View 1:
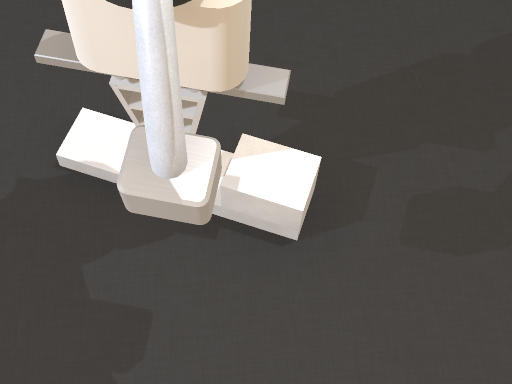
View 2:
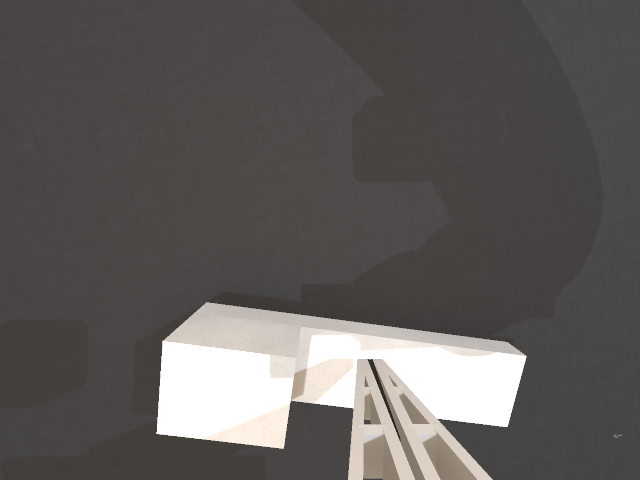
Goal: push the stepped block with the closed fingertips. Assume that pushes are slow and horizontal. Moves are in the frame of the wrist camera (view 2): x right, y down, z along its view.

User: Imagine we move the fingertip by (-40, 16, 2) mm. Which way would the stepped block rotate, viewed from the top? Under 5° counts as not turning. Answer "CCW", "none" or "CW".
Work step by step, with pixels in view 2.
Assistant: The push goes from (369, 364) to (272, 399).
In view 2, it goes mostly left.
The center of mass is at (314, 367). Projected to the push's height, it's at (314, 383).
The push's line passes through the center of mass.
Pushing left, through the center of mass, slides it with almost no turn.
Answer: none

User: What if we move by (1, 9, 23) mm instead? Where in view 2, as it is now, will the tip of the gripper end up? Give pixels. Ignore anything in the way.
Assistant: (363, 359)
